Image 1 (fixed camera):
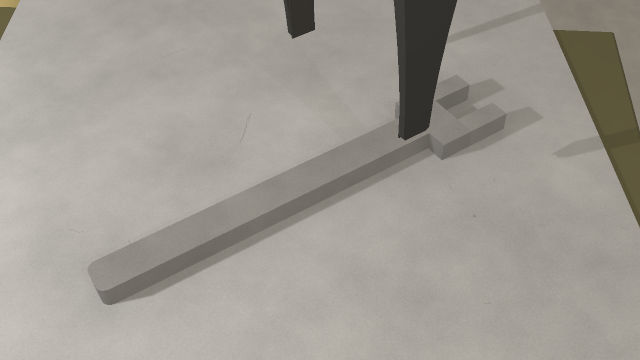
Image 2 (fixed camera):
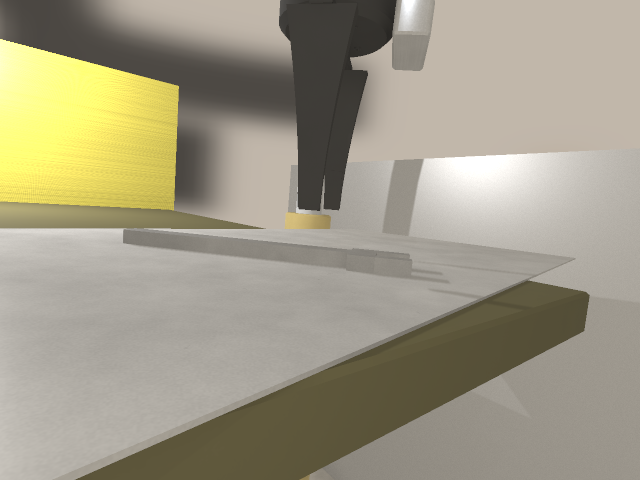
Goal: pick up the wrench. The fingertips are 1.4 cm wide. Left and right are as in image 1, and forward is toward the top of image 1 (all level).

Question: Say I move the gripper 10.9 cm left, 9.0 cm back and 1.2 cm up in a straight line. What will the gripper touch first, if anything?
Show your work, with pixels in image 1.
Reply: Path of the gripper's tip: (352, 79) to (83, 206)
Height above the table: 3.7 cm to 4.9 cm
Nothing is in the way.
Answer: Nothing
